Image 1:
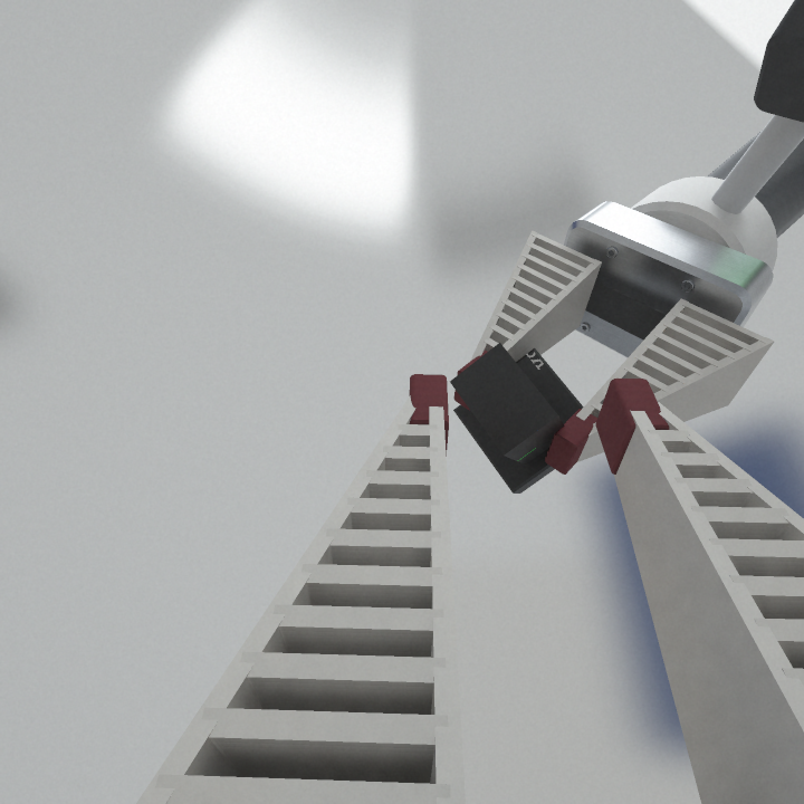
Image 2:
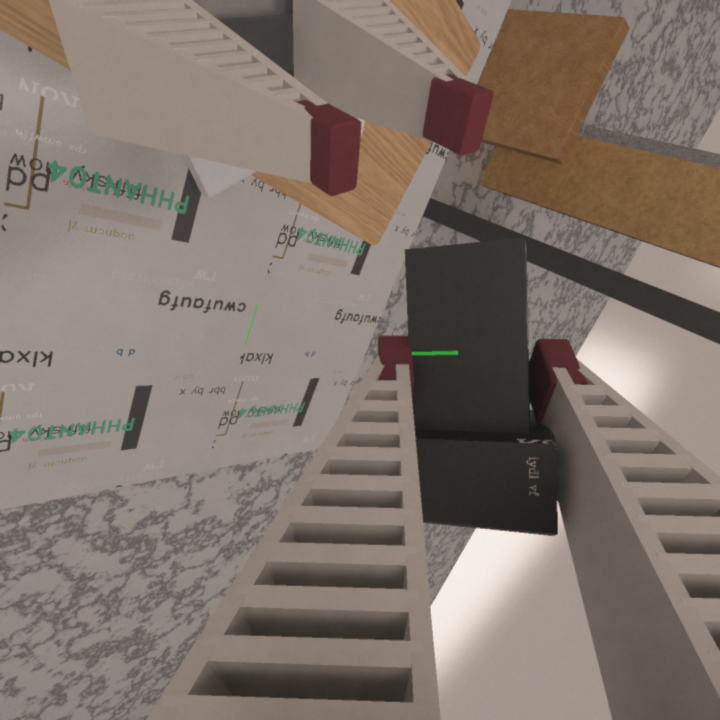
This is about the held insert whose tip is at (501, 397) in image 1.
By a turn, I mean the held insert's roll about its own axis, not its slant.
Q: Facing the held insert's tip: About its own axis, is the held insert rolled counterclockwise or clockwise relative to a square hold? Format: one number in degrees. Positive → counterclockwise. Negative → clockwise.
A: -19

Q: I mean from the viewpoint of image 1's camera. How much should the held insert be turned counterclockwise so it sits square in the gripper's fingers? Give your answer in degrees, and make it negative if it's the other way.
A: +19
